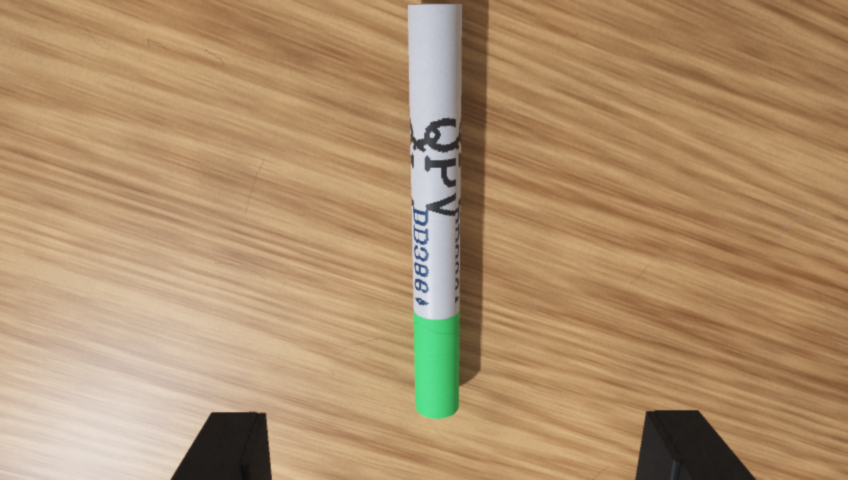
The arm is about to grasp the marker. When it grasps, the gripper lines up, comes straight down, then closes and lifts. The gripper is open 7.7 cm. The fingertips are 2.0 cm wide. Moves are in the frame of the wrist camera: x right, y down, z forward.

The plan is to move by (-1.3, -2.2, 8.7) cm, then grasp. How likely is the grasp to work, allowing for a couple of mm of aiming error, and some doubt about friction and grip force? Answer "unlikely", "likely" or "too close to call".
too close to call

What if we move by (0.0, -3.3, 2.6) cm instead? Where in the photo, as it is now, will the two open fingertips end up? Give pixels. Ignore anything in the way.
(295, 284) and (604, 284)

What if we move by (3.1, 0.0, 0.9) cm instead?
(420, 437) and (763, 435)
